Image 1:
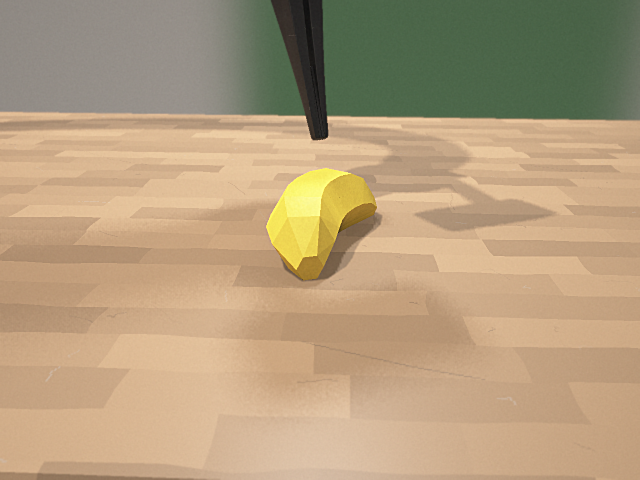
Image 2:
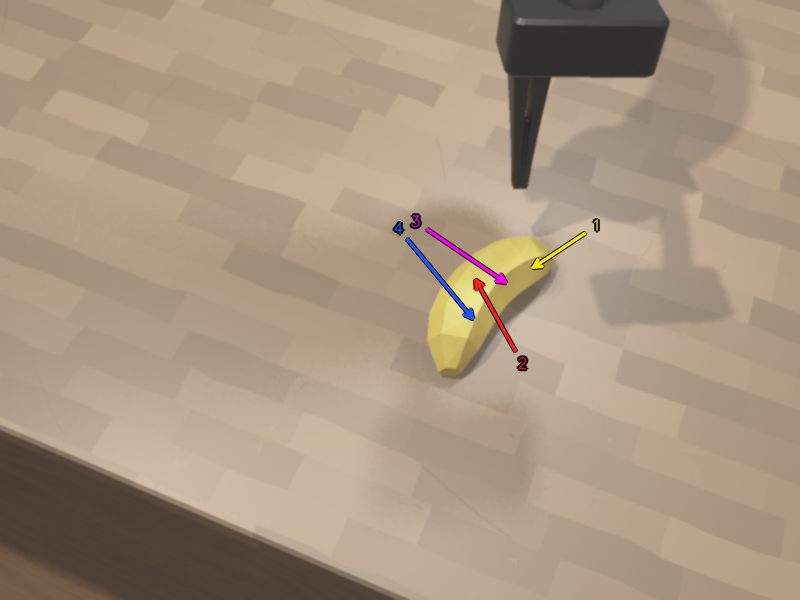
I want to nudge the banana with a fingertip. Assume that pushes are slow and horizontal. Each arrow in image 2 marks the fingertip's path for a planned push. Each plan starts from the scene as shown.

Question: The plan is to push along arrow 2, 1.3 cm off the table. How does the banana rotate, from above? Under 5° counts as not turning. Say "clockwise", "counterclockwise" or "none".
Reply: clockwise

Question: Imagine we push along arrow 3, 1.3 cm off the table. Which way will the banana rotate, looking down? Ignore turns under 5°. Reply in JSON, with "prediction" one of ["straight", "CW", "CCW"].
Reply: {"prediction": "CW"}
